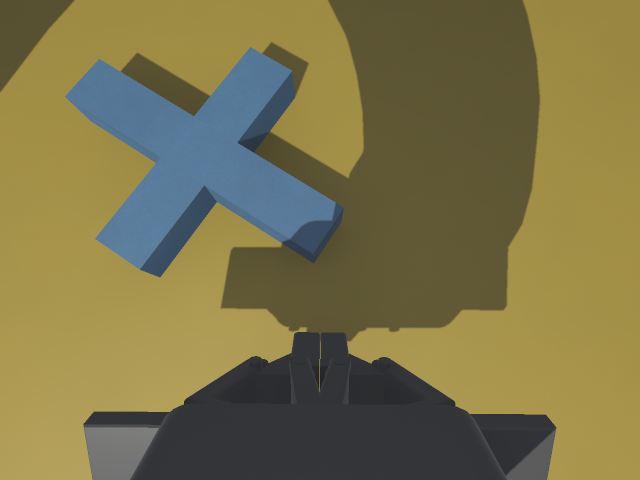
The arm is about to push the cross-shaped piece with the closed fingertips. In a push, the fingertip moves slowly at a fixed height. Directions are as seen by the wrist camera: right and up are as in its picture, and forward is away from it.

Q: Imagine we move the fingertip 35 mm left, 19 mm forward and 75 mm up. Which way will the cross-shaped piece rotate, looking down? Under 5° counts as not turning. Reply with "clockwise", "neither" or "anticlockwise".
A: anticlockwise
